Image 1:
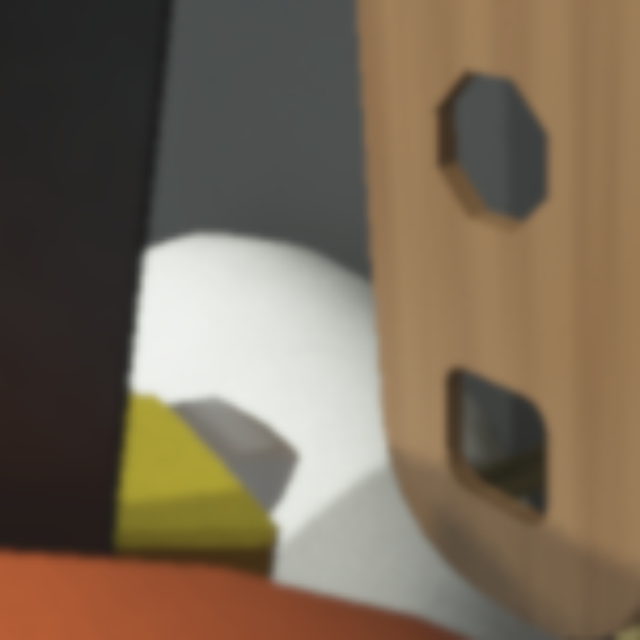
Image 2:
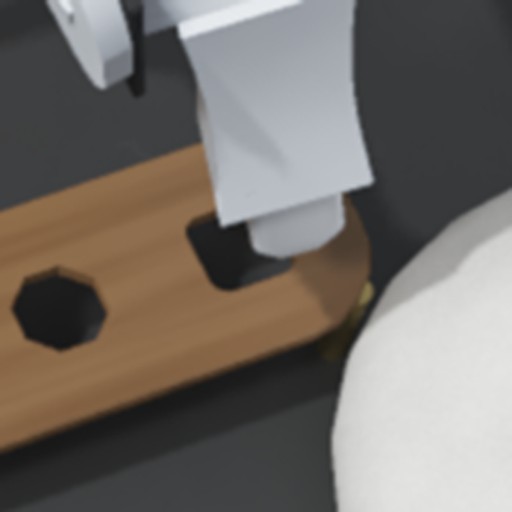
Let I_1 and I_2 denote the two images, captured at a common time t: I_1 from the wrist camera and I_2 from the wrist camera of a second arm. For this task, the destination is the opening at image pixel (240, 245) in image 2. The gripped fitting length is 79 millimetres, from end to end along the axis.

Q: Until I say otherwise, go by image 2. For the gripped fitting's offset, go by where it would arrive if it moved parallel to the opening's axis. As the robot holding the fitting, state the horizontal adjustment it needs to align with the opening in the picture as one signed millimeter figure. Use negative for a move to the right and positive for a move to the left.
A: +7.3 mm

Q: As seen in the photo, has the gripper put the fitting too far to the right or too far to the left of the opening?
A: It has put it too far to the right.

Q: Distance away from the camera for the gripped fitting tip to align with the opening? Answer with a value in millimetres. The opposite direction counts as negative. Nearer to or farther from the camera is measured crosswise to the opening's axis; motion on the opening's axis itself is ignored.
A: 8.5

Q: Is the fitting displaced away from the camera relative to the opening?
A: No

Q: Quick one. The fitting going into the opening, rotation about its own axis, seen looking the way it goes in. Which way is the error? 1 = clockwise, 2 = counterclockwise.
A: 1

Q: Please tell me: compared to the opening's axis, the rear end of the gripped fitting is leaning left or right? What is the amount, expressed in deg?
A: left, 17.1°

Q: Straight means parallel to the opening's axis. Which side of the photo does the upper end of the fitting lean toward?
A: The left.
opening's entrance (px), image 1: (494, 445)
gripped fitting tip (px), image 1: (269, 461)
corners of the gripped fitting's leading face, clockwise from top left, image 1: (259, 414), (303, 453), (280, 508), (238, 469)
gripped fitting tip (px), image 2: (295, 232)
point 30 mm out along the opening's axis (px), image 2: (279, 114)
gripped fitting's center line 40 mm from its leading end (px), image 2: (265, 29)
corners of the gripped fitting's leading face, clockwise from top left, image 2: (266, 219), (316, 205), (326, 245), (275, 259)
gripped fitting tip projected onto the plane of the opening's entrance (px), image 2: (271, 303)
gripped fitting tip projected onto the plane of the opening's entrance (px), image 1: (419, 407)
